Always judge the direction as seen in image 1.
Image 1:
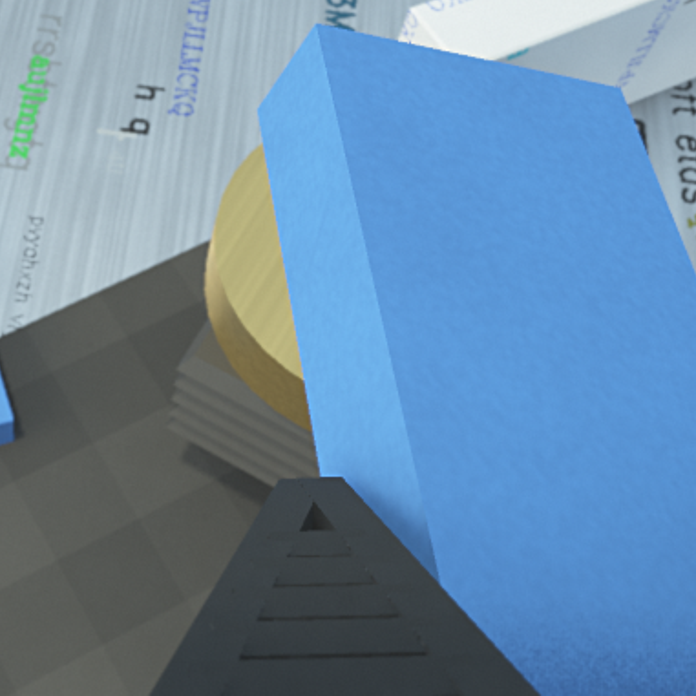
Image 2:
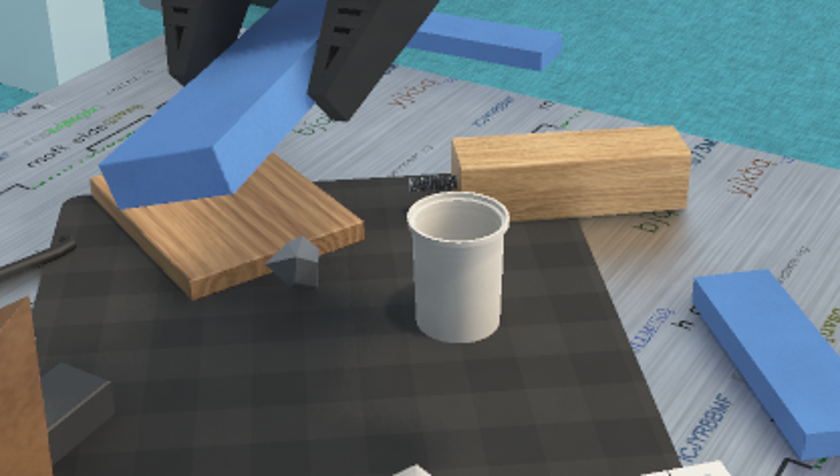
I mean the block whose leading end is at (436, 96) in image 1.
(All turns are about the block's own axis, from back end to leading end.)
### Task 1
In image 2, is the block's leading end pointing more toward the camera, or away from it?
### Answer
Toward
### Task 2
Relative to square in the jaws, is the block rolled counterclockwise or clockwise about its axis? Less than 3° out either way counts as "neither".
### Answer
Clockwise
